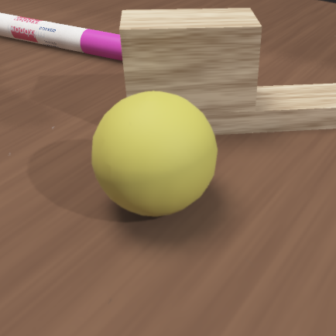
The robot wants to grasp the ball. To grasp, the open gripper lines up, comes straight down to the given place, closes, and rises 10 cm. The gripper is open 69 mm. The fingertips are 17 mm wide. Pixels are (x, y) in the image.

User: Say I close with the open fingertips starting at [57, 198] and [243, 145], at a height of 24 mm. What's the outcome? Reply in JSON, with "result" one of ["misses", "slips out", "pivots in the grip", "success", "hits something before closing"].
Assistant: {"result": "success"}
